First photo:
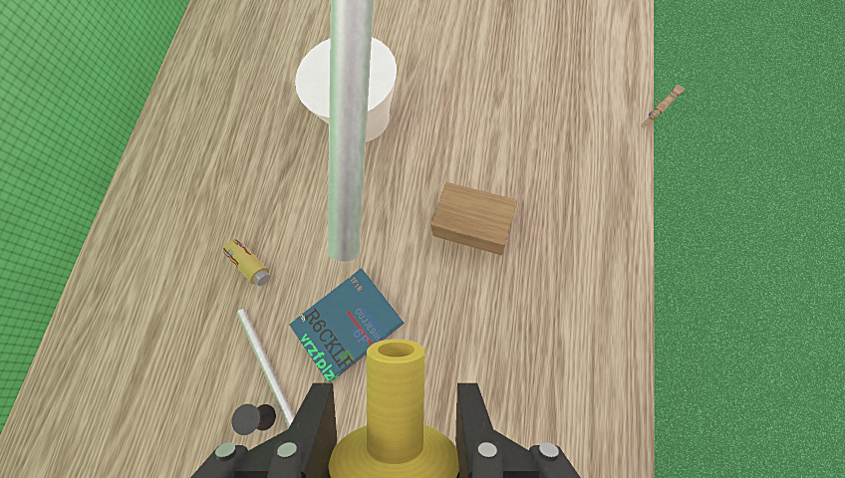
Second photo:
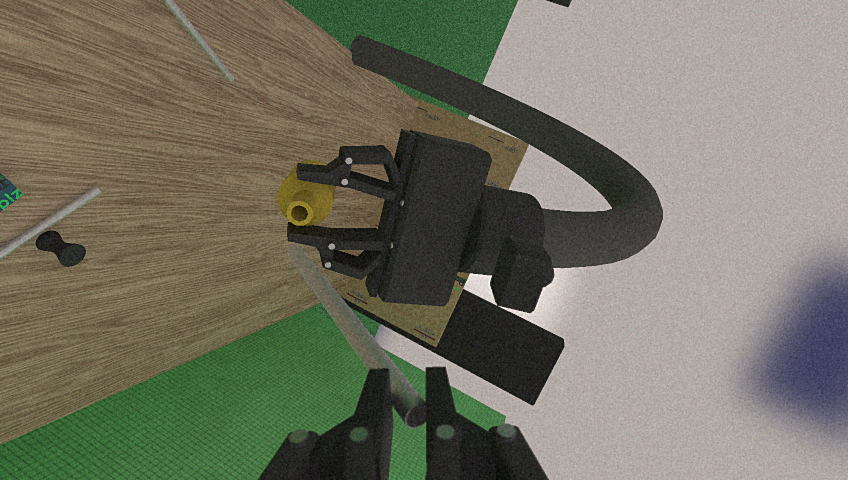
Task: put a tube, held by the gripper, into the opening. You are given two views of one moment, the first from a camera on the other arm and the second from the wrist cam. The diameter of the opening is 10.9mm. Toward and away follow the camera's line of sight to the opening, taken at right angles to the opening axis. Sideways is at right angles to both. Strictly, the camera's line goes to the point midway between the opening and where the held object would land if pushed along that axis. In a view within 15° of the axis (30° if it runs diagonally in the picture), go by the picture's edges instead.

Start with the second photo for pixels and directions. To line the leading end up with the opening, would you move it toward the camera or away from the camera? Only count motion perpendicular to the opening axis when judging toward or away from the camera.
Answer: toward
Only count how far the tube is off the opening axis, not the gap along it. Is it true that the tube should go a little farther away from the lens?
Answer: No
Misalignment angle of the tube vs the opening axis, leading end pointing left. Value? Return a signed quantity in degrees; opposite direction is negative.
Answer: 18
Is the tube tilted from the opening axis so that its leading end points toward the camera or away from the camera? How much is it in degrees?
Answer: away, 10°
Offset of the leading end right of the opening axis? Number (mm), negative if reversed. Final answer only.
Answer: 5.7
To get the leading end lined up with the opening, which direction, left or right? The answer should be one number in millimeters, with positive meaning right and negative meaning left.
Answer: -5.7
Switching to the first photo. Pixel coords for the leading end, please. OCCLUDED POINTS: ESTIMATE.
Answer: [343, 252]
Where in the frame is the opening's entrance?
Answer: [396, 349]
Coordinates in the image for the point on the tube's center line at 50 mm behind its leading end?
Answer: [350, 62]
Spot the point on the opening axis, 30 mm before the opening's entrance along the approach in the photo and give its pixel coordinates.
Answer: [397, 249]
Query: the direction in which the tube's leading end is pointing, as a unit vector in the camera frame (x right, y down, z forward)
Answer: [-0.11, 0.87, 0.47]
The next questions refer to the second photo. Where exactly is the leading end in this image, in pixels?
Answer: [294, 250]
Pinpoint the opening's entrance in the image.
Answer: [299, 213]
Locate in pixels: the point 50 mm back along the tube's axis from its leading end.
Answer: [317, 281]
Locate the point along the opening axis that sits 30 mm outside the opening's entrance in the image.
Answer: [293, 227]
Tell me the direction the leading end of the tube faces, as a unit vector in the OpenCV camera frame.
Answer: [-0.48, -0.30, 0.83]
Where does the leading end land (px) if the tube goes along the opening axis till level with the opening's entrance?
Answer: [300, 234]
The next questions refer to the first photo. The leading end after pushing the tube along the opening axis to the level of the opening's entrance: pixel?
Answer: [344, 352]
